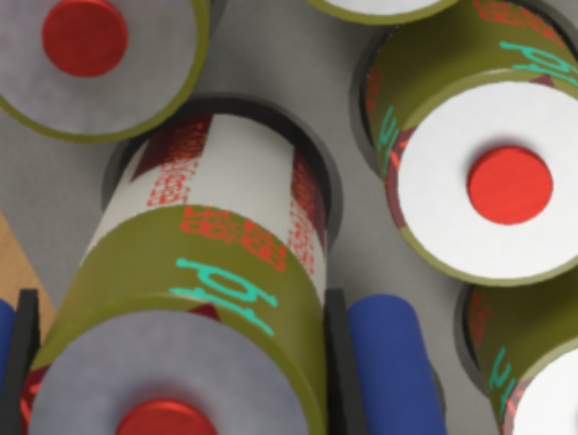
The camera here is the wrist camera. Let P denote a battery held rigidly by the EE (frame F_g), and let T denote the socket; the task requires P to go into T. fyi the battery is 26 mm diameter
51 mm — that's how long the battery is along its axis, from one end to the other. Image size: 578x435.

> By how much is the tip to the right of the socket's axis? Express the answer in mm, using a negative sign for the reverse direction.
-0.2
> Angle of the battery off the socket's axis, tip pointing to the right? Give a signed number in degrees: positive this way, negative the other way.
4.4
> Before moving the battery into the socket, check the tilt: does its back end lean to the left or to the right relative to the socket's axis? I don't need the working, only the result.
left
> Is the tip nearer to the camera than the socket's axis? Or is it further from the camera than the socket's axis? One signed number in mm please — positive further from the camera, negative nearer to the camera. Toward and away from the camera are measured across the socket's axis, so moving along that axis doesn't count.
0.4
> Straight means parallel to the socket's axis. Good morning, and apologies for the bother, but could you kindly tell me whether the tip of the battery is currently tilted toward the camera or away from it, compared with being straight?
Away
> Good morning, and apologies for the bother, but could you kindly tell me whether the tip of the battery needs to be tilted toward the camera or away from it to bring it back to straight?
Toward
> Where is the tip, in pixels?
(219, 216)
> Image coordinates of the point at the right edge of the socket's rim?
(332, 206)
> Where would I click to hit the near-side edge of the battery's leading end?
(223, 113)
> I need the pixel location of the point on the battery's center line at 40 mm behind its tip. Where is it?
(182, 385)
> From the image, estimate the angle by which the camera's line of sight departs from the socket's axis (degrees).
31.5°
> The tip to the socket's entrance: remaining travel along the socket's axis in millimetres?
2.5 mm
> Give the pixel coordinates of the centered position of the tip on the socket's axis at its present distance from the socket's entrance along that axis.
(221, 213)
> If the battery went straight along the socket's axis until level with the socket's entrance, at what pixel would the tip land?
(220, 205)
